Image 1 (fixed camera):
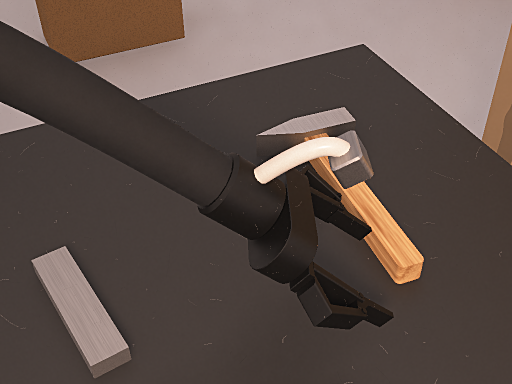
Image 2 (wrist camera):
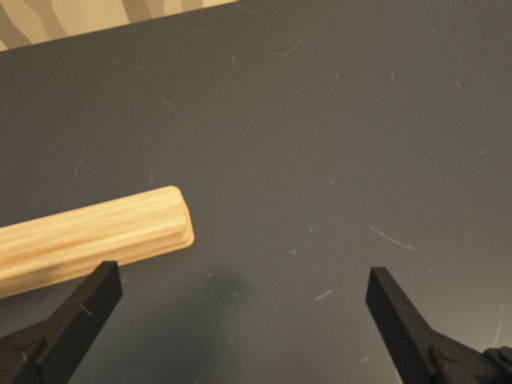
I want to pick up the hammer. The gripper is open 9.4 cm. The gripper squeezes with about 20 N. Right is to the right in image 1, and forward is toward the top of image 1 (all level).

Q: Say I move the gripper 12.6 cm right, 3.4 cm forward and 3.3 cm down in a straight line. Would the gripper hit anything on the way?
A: No.
